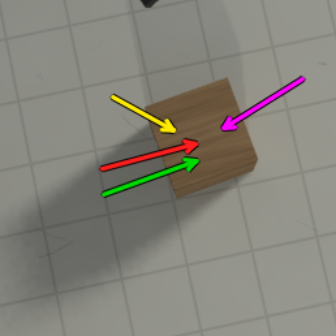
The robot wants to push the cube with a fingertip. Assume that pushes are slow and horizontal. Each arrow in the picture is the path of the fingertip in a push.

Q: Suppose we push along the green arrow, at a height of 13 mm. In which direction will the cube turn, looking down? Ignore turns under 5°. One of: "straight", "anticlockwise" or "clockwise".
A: anticlockwise
